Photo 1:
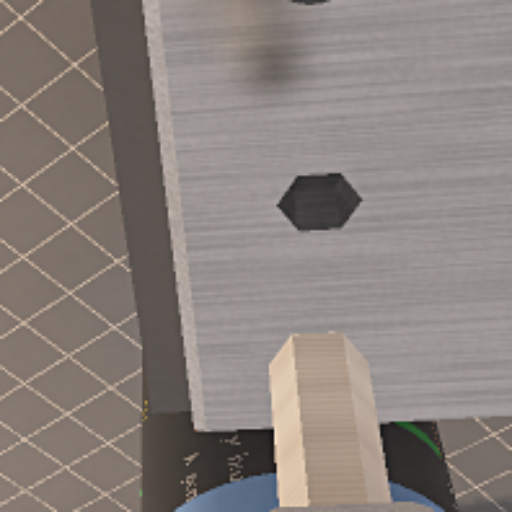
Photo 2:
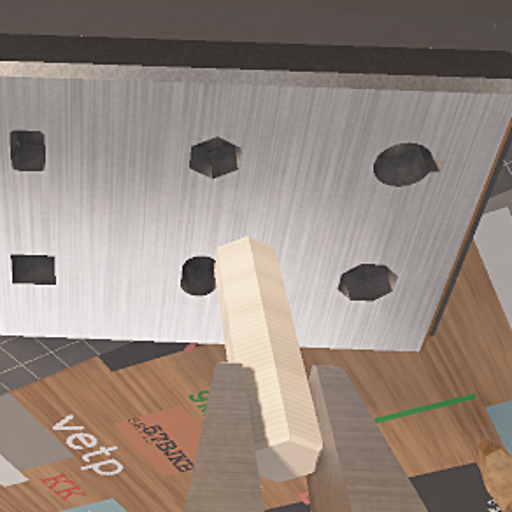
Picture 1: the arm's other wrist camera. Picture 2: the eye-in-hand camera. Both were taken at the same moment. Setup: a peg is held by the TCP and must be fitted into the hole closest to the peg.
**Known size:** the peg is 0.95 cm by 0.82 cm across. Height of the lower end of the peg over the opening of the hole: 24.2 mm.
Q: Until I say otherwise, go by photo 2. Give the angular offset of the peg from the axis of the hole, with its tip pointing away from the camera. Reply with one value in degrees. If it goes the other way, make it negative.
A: +1
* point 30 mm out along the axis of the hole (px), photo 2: (233, 304)
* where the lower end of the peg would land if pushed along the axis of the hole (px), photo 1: (291, 193)
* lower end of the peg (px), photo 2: (243, 256)

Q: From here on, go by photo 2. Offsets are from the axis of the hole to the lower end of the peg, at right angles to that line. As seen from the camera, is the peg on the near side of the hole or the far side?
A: near

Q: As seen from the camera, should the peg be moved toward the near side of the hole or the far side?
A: far
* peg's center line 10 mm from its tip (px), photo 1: (328, 445)
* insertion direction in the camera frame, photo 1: [0.03, -0.54, 0.84]
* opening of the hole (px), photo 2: (215, 158)
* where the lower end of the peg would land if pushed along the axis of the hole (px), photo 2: (227, 144)

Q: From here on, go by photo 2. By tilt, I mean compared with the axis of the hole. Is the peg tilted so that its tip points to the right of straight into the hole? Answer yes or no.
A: no
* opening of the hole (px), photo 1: (319, 202)
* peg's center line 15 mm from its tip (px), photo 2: (261, 347)
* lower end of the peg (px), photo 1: (317, 359)

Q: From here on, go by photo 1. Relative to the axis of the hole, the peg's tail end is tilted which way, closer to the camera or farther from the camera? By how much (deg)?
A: 2° closer
